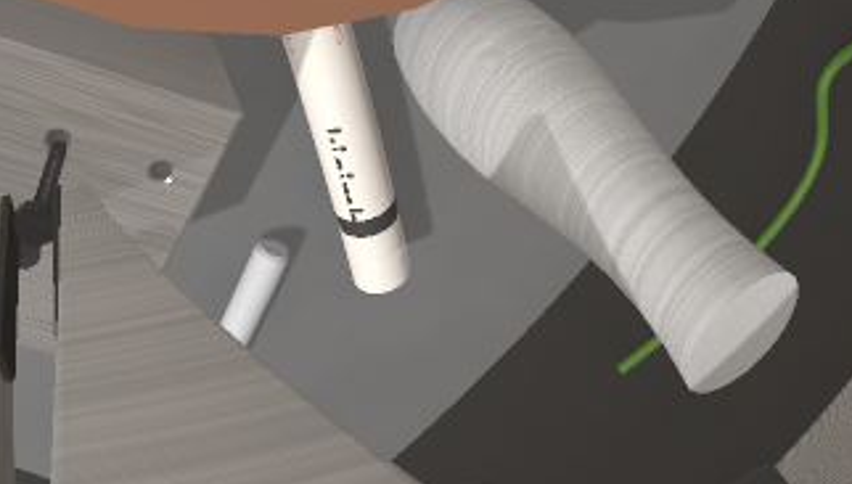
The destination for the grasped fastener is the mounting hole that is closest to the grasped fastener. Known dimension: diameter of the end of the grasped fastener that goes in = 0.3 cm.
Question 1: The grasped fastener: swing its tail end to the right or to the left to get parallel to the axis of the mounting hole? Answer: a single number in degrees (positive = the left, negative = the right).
-8
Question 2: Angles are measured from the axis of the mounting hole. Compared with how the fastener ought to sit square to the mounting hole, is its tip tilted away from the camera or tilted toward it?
Toward it
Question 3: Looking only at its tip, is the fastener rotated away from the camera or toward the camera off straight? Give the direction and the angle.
Toward the camera, 2°
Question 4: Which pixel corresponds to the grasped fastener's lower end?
x=59, y=146
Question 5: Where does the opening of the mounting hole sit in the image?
x=58, y=141
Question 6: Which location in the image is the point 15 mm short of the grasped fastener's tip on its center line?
x=44, y=195
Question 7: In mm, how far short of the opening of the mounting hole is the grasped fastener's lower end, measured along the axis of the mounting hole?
1.6 mm
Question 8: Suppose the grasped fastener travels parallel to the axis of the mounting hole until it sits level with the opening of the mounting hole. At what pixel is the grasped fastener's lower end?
x=59, y=142
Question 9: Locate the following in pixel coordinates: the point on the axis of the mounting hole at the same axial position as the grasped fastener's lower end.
x=57, y=145
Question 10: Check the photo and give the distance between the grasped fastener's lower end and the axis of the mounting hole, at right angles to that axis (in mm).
0.4 mm
